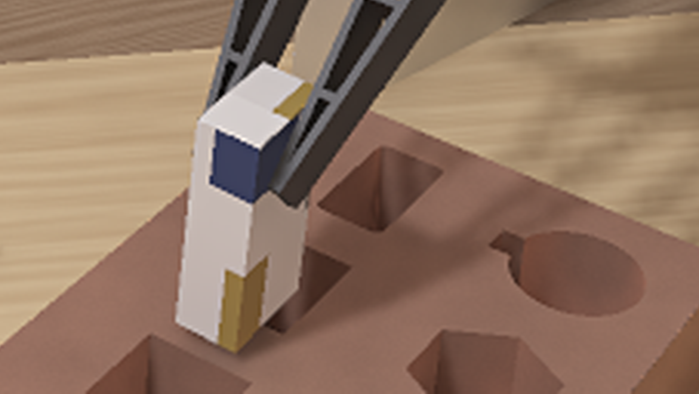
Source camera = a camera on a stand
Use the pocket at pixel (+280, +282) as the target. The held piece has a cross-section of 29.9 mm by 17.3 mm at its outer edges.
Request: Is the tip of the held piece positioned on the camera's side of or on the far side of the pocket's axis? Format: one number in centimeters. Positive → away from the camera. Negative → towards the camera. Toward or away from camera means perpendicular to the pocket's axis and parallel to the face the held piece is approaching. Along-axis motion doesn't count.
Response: -1.8
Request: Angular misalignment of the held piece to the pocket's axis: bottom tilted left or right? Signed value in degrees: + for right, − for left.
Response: -1.0
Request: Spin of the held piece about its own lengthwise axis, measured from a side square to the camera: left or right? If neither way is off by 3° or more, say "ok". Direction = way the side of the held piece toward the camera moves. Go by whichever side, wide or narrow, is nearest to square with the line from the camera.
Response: Left
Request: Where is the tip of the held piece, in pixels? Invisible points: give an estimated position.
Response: (237, 306)
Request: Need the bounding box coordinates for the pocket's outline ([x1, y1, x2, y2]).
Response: [207, 233, 353, 334]
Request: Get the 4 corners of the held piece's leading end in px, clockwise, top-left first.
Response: (175, 323), (239, 261), (297, 291), (234, 354)
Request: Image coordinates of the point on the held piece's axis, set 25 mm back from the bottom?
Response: (246, 226)
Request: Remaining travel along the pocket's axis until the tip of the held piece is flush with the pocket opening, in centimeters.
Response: 0.4 cm
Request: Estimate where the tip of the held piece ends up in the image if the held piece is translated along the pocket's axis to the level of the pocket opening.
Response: (235, 320)
